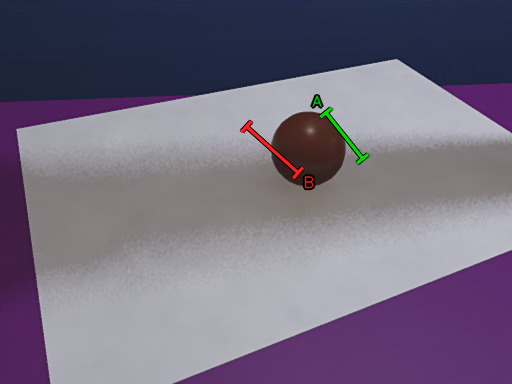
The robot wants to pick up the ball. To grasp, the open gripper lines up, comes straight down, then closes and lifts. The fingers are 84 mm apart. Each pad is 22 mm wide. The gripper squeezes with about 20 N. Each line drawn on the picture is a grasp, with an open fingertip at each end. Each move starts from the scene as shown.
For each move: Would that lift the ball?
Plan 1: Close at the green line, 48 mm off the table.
No
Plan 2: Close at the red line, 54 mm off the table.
No
